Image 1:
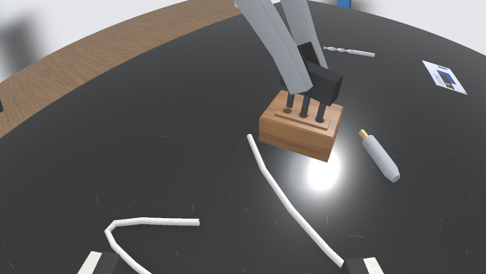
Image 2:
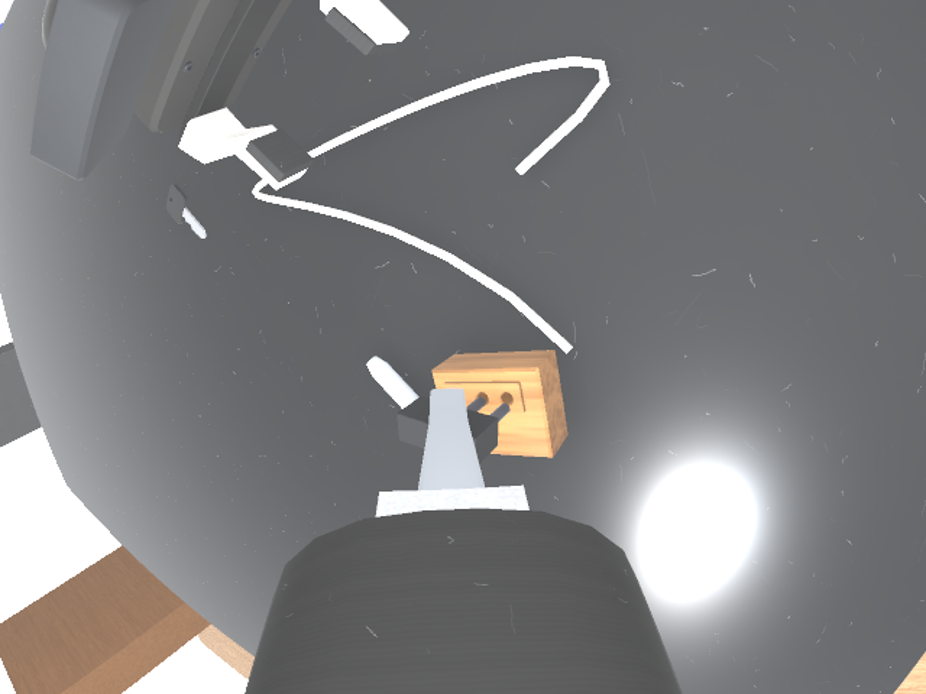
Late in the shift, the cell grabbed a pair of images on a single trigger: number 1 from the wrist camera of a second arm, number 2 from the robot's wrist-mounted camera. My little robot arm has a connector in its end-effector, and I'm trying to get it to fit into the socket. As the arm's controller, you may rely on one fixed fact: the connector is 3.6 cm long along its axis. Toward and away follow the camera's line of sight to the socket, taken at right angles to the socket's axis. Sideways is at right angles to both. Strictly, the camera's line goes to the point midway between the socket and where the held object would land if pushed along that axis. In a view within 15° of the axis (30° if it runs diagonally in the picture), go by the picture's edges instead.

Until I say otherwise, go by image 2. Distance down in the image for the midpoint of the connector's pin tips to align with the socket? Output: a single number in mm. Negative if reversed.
-0.9

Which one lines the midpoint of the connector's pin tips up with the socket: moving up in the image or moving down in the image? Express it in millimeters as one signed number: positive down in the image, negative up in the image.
-0.9

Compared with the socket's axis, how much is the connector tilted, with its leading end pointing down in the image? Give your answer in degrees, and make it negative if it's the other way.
2

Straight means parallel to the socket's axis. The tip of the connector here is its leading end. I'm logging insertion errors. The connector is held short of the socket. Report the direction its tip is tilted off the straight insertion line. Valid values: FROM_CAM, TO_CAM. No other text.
TO_CAM

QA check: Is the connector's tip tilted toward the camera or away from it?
The tip is tilted 3° toward the camera.

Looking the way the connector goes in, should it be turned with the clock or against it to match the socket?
Against it

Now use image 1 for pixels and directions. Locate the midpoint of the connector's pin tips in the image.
(303, 113)

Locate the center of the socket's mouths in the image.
(303, 115)

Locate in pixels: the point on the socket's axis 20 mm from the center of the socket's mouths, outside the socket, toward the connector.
(306, 90)

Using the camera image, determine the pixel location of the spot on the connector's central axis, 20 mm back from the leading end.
(309, 88)

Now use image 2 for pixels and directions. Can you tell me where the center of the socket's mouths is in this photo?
(481, 398)

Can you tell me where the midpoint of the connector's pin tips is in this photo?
(481, 401)

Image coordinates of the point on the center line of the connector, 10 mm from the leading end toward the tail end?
(469, 411)

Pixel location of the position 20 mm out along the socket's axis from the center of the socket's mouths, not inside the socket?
(459, 418)

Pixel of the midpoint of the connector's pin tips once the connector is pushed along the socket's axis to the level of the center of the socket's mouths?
(482, 400)

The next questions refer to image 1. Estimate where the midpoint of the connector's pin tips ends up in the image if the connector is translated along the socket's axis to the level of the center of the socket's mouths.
(303, 114)

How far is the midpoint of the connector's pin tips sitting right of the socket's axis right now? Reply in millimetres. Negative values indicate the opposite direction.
0.2
